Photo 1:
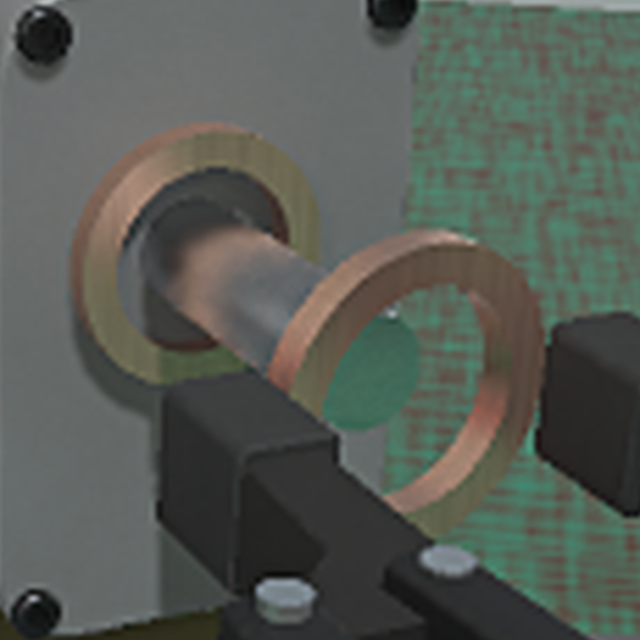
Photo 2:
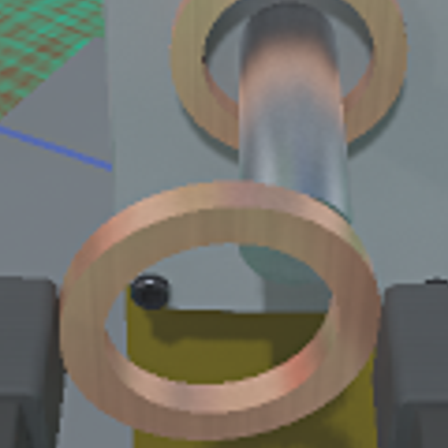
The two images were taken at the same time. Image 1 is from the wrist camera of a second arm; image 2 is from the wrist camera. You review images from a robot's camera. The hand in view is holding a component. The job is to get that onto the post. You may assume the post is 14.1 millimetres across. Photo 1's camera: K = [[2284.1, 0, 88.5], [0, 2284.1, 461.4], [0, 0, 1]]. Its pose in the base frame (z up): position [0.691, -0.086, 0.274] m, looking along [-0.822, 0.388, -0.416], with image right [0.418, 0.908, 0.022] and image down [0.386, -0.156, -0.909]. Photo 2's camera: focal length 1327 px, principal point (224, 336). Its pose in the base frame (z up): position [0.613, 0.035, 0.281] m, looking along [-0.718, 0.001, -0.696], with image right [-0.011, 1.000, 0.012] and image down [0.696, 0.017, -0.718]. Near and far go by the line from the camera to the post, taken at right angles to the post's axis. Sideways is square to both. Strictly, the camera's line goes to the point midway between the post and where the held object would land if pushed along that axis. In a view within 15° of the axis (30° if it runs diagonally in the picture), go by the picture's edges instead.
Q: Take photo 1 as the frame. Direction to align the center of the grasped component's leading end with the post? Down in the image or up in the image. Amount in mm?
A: 0.1 mm down

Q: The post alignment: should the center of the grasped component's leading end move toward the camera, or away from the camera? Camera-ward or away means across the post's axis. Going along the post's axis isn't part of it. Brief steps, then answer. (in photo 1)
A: Photo 1: leading end at (391, 388), post at (367, 373)
Photo 2: leading end at (217, 305), post at (296, 241)
Let g be the gap along the axis, d the offset away from photo 1's camera, and s the offset downward in photo 1
s ≈ -0.1 mm
In photo 1 it looks 2.9 mm out along the axis: 0.63 g + 0.78 d = 2.9
In photo 2 it looks -8.7 mm across the axis (right is positive): 0.75 d - 0.66 s = -8.7
Solving: g = 19.1 mm, d = -11.7 mm
Final answer: away

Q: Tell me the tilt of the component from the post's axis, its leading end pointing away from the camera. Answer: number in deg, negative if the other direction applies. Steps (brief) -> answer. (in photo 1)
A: Leading end at (391, 388)
10 mm back along its center line: (454, 423)
If it were straight, that would be at (444, 424)
The difference has a component of 7.7 px away from the camera
At about 7.69 px/mm, that's 7.7 / 7.69 = 1.0 mm
Its back end leans asin(1.0 / 10) = 6° that way, so its leading end points toward the camera
Final answer: -6
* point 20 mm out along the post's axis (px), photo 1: (466, 440)
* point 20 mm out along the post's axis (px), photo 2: (301, 359)
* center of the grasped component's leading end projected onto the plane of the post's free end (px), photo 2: (220, 194)
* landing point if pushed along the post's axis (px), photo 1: (298, 325)
